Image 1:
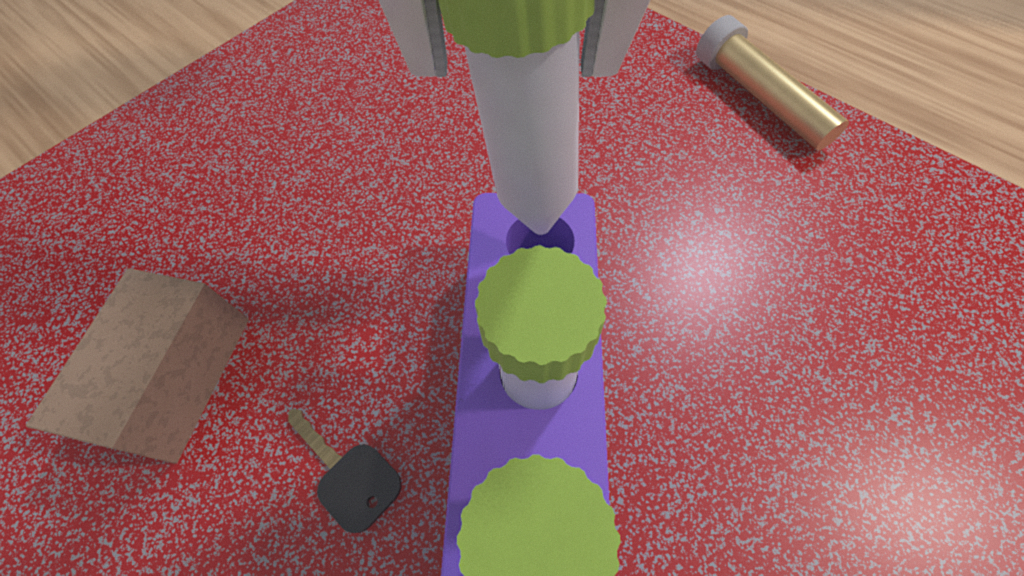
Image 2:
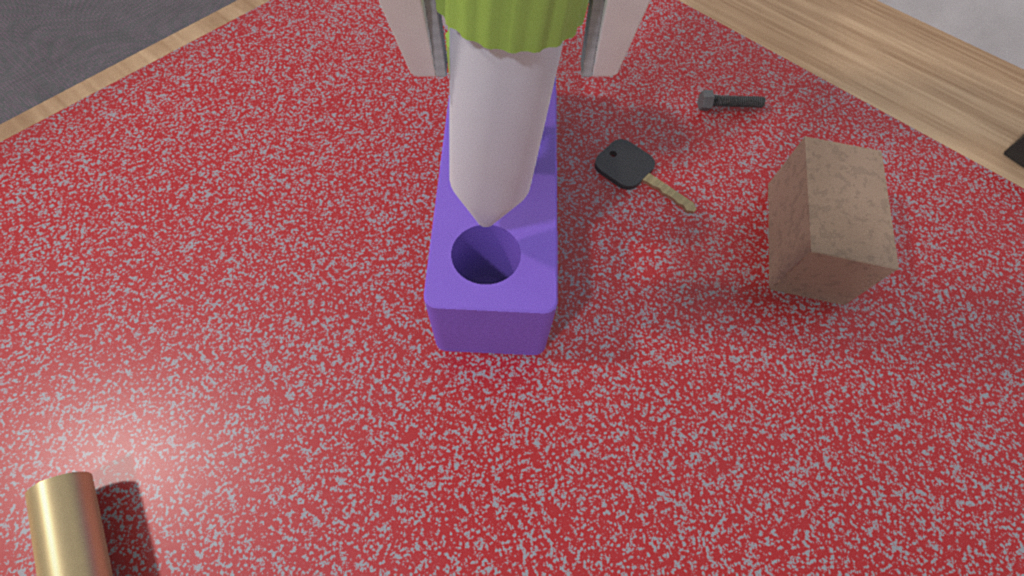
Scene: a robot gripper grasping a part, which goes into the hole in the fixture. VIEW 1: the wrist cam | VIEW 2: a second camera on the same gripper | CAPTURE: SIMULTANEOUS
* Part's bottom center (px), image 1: (541, 226)
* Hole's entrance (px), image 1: (540, 240)
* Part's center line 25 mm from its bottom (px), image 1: (535, 176)
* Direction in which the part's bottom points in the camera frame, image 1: [0.11, 0.46, 0.88]
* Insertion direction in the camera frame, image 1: [0.04, 0.46, 0.89]
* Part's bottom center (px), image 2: (485, 219)
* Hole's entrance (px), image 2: (486, 253)
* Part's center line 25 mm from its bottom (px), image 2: (491, 170)
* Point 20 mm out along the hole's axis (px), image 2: (485, 221)
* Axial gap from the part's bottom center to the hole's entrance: 15 mm
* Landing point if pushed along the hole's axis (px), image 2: (486, 243)
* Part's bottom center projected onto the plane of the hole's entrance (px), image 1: (540, 250)

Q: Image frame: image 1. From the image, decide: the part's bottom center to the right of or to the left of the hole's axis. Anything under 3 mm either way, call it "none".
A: none

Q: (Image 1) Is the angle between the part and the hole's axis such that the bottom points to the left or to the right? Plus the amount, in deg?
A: 4° right

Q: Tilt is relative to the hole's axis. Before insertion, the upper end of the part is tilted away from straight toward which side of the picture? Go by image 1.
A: Left

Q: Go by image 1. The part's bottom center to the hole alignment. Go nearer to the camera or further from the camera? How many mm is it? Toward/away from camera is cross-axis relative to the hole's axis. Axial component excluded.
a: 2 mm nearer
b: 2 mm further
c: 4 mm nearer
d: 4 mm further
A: d

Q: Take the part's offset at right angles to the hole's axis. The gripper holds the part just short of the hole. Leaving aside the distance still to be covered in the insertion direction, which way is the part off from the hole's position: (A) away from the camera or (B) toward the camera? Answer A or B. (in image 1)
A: B

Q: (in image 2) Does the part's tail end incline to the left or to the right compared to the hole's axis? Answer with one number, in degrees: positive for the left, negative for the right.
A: -4

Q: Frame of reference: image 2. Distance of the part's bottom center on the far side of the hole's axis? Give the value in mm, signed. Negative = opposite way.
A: 4

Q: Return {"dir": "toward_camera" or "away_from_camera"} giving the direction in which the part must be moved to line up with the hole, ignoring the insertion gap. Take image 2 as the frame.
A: {"dir": "toward_camera"}
